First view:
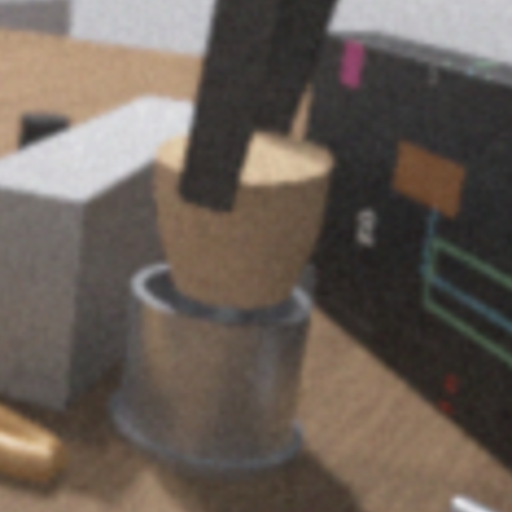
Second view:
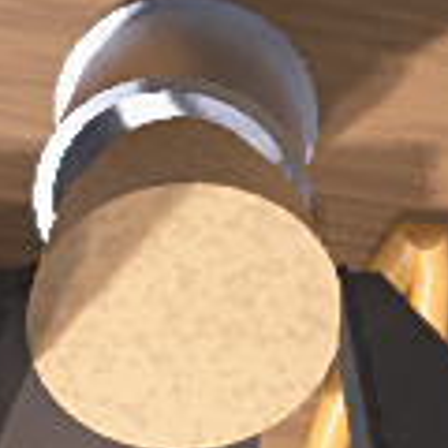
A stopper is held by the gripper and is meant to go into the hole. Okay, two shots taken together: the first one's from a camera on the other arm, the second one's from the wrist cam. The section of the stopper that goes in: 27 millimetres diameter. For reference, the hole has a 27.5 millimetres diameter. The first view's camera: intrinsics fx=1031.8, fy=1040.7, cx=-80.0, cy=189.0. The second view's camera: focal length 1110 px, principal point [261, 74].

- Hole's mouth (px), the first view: [220, 292]
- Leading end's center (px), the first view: [232, 282]
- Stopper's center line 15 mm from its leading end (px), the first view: [238, 201]
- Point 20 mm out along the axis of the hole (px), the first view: [234, 184]
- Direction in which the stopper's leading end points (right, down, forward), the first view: [0.03, 0.94, 0.33]
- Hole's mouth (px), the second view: [173, 205]
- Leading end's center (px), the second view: [178, 200]
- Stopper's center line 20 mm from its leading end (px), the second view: [185, 303]
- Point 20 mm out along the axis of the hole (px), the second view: [158, 300]
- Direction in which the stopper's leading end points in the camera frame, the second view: [-0.10, -0.37, 0.92]
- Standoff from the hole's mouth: 3 mm
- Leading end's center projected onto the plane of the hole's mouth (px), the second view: [180, 190]
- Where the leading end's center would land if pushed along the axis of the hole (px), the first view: [230, 296]

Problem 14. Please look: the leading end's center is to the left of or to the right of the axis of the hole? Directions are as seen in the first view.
Right

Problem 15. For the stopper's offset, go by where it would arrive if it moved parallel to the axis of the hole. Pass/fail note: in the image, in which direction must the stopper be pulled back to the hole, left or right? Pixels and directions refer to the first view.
Left

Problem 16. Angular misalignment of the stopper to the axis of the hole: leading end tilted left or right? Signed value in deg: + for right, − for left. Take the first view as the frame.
3

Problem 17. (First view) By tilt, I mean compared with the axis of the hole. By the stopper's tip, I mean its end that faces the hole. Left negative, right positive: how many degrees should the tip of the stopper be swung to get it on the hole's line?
-3°

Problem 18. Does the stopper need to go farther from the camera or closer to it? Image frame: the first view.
Farther from the camera, by 1 mm.

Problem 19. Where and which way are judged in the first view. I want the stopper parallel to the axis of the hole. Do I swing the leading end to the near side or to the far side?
Near side

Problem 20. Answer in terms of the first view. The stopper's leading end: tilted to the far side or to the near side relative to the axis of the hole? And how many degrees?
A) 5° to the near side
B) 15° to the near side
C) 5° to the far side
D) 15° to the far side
C

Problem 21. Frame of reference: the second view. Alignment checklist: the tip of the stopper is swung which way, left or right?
left

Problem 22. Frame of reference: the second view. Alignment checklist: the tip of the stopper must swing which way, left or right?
right
